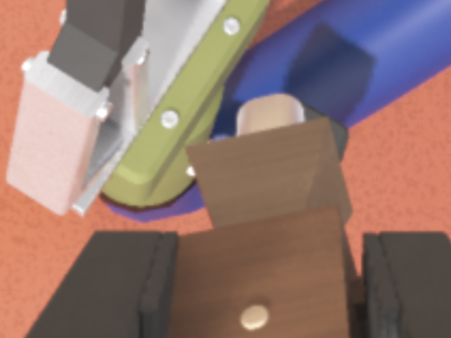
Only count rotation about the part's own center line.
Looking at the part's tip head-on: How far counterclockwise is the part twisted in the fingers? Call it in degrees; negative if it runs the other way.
-14
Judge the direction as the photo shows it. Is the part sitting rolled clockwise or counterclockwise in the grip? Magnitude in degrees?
counterclockwise, 14 degrees
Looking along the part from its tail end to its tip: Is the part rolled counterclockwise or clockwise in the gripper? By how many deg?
counterclockwise, 14 degrees
